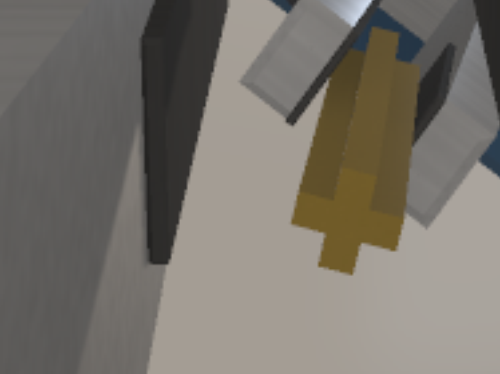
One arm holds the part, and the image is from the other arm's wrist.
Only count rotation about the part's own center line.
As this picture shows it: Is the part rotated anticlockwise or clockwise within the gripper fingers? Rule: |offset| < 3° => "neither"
Anticlockwise
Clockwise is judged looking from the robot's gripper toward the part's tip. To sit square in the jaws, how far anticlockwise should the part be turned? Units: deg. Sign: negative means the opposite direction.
+22
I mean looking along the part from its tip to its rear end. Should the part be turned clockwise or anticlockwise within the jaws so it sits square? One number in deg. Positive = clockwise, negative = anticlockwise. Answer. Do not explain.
+22
